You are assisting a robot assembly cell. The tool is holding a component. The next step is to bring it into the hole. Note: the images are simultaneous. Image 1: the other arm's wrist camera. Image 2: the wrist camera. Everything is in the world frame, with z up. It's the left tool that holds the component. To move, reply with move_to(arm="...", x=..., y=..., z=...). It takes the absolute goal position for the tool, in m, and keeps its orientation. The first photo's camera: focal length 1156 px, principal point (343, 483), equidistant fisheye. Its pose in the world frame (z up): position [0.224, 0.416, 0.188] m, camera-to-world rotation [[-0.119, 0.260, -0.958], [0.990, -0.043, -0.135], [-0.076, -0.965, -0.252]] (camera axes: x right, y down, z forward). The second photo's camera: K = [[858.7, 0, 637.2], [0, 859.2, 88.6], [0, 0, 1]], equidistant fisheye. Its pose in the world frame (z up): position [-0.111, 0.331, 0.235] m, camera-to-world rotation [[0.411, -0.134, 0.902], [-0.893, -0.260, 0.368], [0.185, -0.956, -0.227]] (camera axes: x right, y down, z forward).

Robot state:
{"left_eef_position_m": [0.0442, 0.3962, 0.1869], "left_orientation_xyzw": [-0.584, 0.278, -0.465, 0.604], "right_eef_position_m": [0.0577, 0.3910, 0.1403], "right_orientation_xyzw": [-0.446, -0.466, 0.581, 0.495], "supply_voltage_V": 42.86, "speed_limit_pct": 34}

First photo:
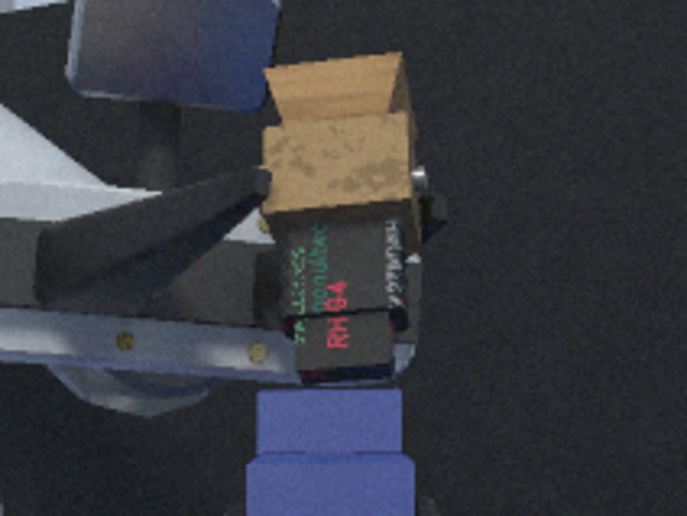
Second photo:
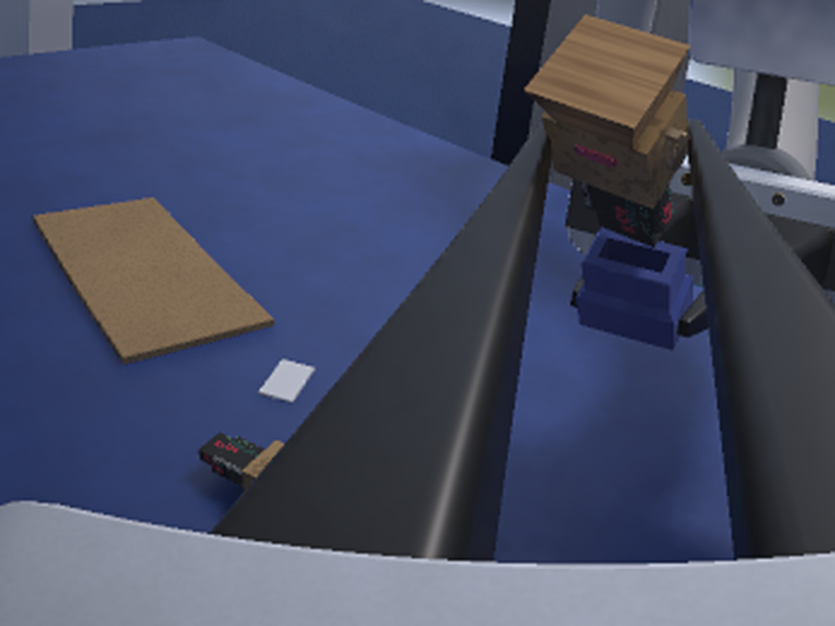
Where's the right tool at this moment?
[0.0577, 0.3910, 0.1403]
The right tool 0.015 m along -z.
move_to(arm="right", x=0.0577, y=0.3910, z=0.1253)
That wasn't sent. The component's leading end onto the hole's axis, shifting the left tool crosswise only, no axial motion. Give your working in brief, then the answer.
Now at [0.0442, 0.3962, 0.1869]
Move by [-0.0043, -0.0029, -0.0022]
x: 0.0442 - 0.0043 = 0.0399
y: 0.3962 - 0.0029 = 0.3933
z: 0.1869 - 0.0022 = 0.1847
Answer: move_to(arm="left", x=0.0399, y=0.3933, z=0.1847)
